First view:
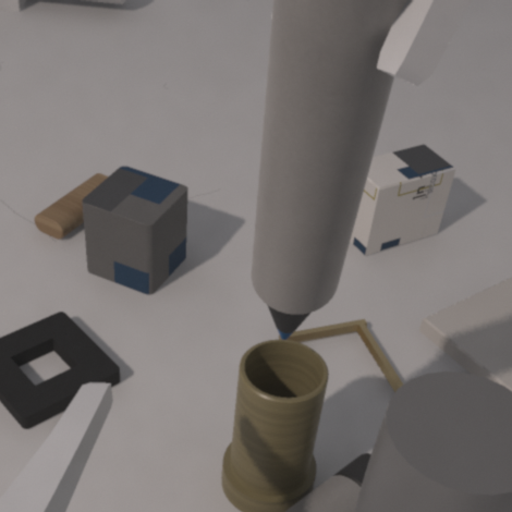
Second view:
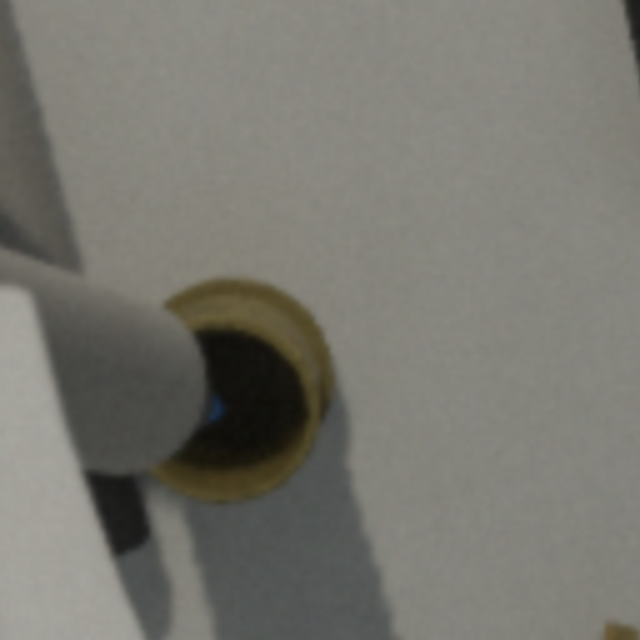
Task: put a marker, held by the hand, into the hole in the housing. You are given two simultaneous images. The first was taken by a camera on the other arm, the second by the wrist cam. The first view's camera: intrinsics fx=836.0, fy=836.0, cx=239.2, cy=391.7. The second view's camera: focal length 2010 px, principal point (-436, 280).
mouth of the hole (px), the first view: (284, 368)
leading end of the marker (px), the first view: (284, 336)
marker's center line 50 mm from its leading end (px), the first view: (306, 210)
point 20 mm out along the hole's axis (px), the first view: (293, 306)
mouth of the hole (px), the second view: (219, 410)
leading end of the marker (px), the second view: (213, 409)
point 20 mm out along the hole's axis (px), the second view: (212, 433)
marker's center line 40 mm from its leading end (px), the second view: (68, 371)
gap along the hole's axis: 11 mm
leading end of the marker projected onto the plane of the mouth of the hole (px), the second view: (217, 398)
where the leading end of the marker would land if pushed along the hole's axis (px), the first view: (279, 371)
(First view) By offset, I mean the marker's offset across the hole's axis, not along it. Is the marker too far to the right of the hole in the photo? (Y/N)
N
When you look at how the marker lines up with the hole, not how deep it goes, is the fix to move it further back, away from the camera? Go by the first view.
Yes
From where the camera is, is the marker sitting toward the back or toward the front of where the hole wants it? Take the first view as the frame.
front
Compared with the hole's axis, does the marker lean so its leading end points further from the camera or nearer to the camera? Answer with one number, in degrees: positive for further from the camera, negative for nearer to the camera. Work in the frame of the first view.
21
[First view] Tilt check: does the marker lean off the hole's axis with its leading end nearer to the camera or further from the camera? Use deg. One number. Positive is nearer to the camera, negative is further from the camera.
-21
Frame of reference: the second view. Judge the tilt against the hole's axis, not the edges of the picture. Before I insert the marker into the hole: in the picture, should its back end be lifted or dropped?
Dropped
